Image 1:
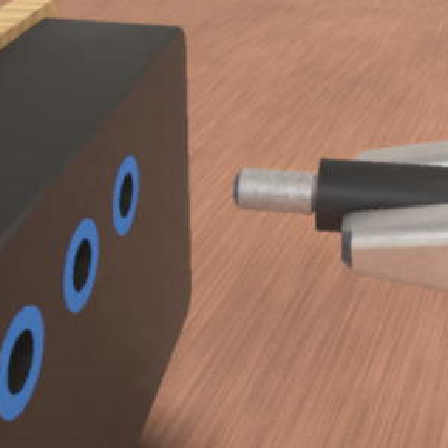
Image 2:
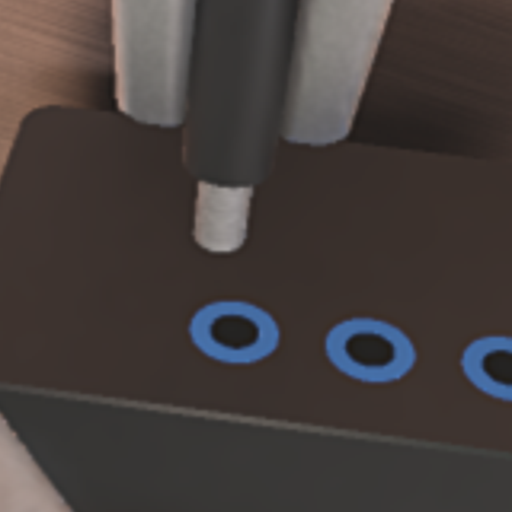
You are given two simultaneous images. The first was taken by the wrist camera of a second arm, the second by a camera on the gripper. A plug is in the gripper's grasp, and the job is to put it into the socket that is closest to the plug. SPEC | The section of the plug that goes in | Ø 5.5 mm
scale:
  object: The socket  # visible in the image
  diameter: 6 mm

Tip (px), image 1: x=236, y=188
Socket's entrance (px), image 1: x=126, y=195
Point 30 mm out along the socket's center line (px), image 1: x=355, y=215
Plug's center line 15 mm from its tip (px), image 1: x=349, y=196
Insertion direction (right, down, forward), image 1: [-0.99, -0.07, 0.11]
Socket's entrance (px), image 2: x=234, y=331
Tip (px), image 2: x=218, y=240
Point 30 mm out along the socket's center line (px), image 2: x=264, y=118
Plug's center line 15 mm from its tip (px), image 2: x=232, y=127
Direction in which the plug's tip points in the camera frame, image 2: [-0.06, 0.68, 0.73]
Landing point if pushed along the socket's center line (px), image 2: x=207, y=332
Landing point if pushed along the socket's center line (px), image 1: x=133, y=179
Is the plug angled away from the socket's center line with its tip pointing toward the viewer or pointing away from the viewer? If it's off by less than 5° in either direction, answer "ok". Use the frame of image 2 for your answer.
ok
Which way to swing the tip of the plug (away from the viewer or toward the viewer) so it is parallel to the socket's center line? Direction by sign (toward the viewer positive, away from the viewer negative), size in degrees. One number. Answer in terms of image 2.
1
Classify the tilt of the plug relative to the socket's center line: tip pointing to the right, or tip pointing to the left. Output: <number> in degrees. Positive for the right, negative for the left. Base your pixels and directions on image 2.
0
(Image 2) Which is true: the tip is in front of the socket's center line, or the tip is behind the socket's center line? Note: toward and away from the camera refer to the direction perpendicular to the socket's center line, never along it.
In front
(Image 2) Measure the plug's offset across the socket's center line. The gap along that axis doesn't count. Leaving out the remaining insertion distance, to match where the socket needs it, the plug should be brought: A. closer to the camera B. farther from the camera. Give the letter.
B
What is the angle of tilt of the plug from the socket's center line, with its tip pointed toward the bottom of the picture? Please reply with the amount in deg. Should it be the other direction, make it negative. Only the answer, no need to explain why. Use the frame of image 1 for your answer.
1
